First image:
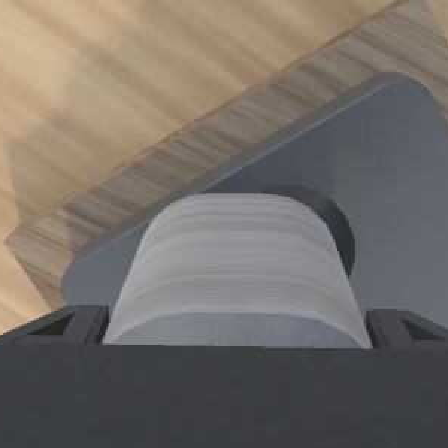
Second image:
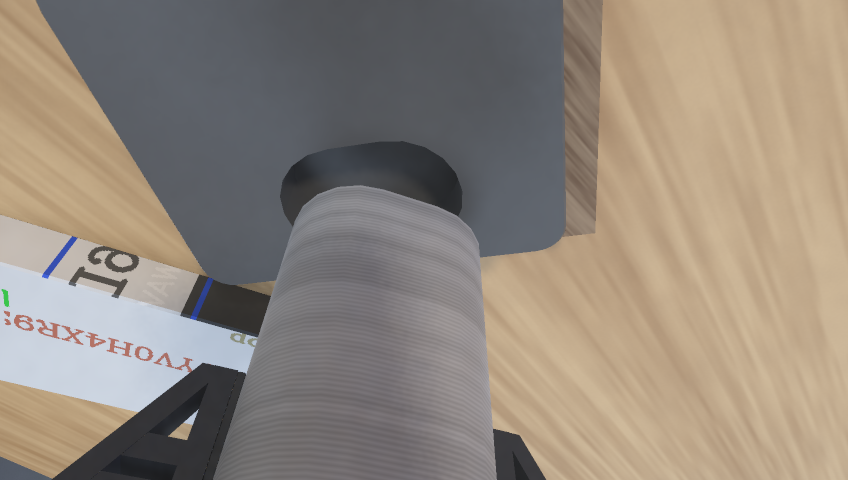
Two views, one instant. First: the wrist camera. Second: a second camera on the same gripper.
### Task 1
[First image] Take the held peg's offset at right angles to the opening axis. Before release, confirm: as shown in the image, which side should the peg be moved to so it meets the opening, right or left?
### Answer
Right

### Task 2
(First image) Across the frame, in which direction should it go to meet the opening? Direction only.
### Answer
right

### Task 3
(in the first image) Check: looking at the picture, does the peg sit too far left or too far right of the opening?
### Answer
Too far left

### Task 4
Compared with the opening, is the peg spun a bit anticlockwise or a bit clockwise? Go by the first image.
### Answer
clockwise

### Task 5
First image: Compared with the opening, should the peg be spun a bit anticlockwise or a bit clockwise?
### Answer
anticlockwise

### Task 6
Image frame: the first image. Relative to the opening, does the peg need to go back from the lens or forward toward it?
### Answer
Back from the lens, 3.0 mm.
